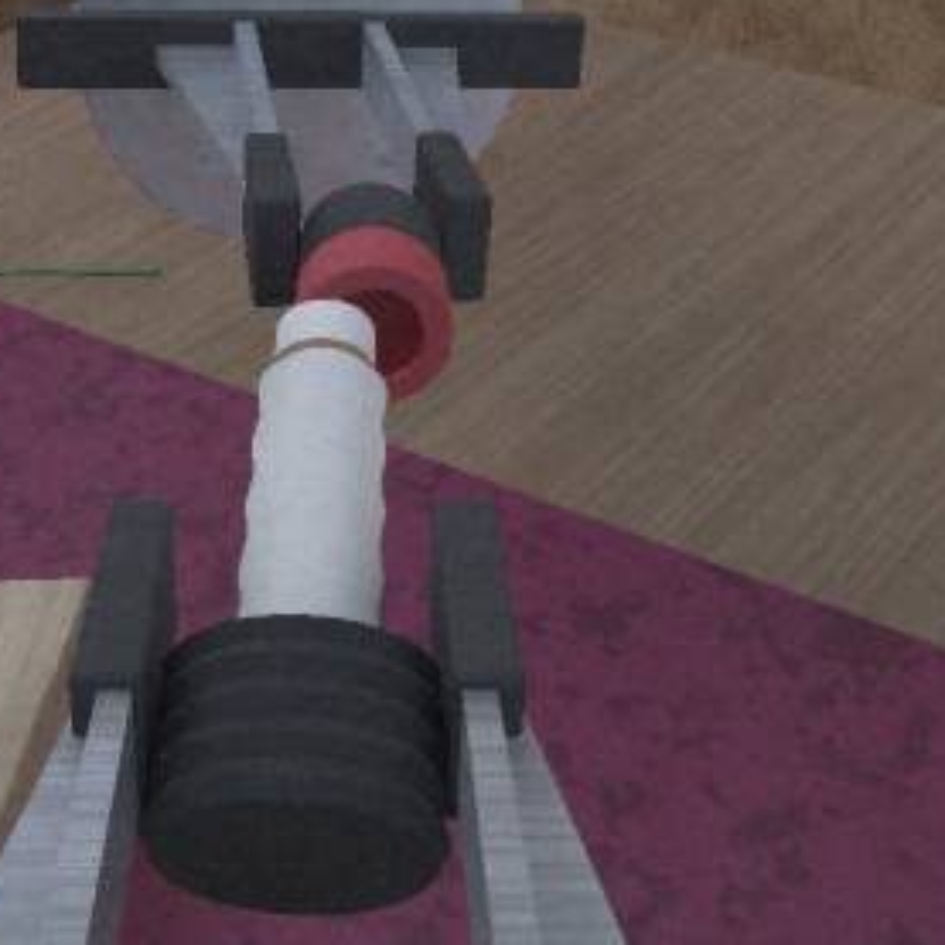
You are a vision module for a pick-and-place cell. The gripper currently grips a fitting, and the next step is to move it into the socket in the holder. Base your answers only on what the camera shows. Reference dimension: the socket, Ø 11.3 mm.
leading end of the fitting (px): (326, 330)
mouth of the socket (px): (374, 335)
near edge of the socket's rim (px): (373, 291)
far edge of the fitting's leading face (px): (329, 359)
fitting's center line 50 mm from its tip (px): (296, 819)
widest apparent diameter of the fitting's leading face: 93 px
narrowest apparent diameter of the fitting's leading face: 59 px
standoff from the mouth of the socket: 3 mm
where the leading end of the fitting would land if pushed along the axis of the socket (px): (326, 314)
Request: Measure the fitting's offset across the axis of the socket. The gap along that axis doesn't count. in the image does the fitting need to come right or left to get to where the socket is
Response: right
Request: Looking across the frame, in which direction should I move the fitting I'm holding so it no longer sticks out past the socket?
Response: To the right.
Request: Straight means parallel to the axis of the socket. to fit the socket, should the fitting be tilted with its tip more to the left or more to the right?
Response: left
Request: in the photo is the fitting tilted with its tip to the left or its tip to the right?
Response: right
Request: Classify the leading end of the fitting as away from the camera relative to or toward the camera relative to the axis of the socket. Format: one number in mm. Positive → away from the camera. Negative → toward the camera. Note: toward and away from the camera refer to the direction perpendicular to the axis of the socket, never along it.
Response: -3
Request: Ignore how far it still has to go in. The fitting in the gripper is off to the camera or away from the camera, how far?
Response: To the camera, 3 mm.
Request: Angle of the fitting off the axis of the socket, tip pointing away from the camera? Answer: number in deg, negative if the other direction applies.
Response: -22
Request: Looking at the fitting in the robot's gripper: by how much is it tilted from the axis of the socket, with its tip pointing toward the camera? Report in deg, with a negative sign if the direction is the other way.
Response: 22
